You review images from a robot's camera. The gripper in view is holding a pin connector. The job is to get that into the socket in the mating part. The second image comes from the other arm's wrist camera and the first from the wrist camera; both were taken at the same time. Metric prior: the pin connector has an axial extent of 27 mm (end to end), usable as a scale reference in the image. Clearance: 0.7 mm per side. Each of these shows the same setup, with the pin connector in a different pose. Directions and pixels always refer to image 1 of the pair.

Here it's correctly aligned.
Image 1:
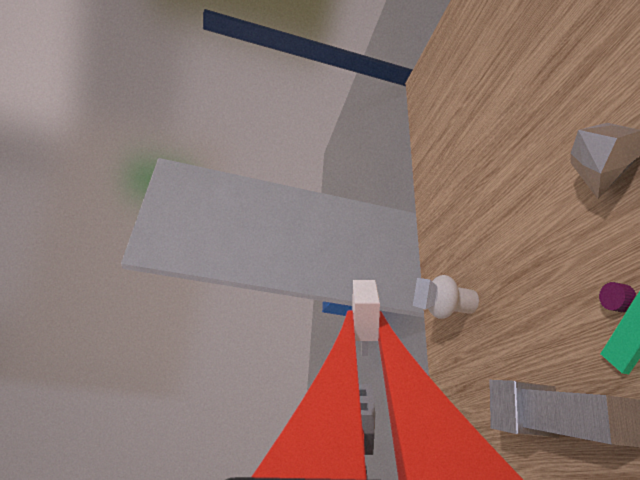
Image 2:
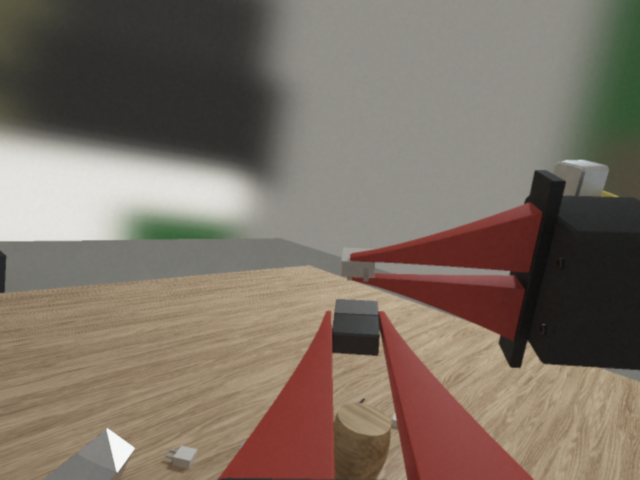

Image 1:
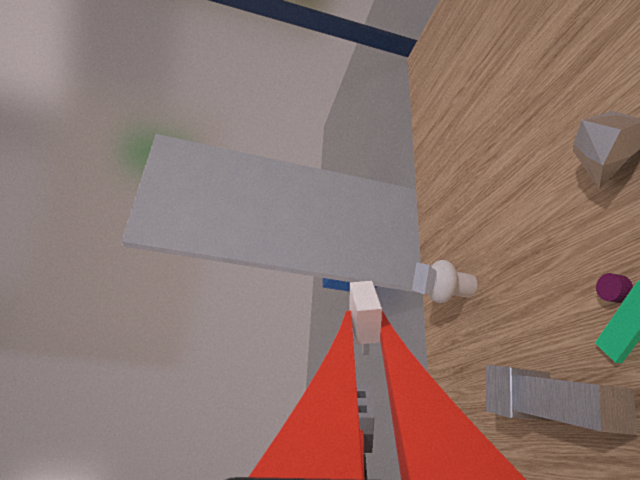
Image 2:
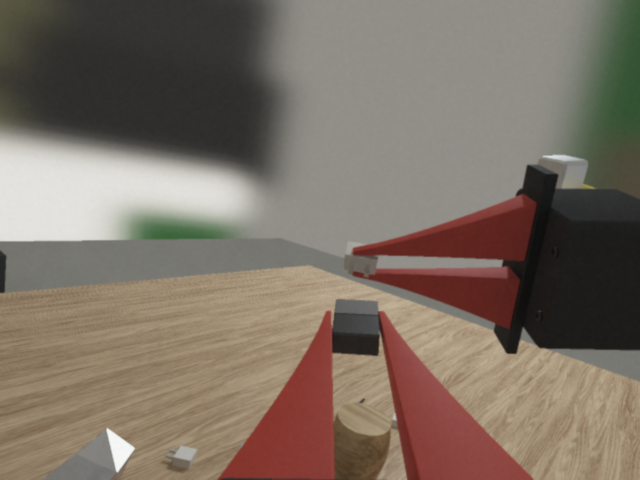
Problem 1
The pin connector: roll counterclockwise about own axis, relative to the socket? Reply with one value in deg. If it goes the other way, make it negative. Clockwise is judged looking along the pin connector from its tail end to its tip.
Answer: 7
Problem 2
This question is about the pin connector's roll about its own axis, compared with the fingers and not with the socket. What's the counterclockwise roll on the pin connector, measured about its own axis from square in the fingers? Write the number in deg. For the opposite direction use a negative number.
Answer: 7
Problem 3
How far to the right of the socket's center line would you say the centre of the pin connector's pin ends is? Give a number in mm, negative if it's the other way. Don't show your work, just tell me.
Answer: -0.2
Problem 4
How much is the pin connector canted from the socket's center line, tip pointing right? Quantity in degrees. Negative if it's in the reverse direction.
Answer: 0
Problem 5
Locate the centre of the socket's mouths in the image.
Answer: (362, 400)
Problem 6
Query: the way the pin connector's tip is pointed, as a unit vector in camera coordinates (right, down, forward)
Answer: [0.04, 0.86, 0.51]
